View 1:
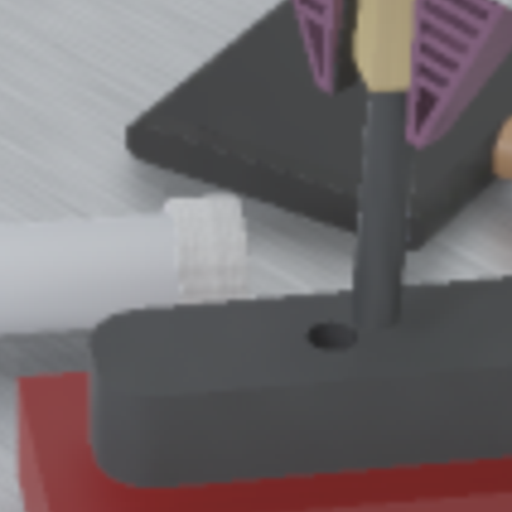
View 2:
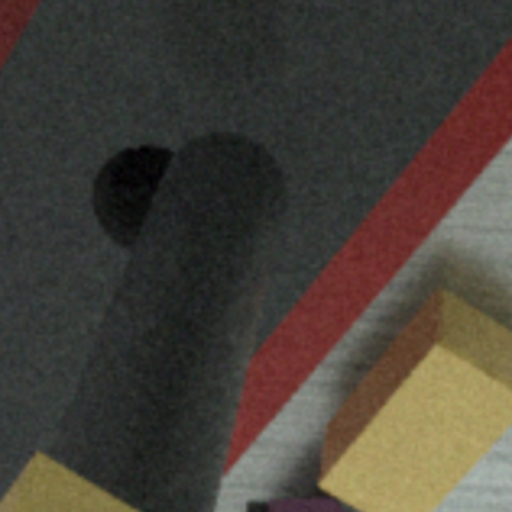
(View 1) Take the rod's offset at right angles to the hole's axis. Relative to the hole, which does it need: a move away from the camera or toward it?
away

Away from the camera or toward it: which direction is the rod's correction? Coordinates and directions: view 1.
Away from the camera.

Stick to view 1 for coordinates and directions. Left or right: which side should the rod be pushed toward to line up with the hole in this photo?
left

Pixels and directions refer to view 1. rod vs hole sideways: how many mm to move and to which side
6.3 mm, left

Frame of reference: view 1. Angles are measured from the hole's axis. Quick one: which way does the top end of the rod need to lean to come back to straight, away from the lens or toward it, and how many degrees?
Toward the lens, 2°

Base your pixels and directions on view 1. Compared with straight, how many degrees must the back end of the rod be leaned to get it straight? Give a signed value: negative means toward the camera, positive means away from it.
-2°
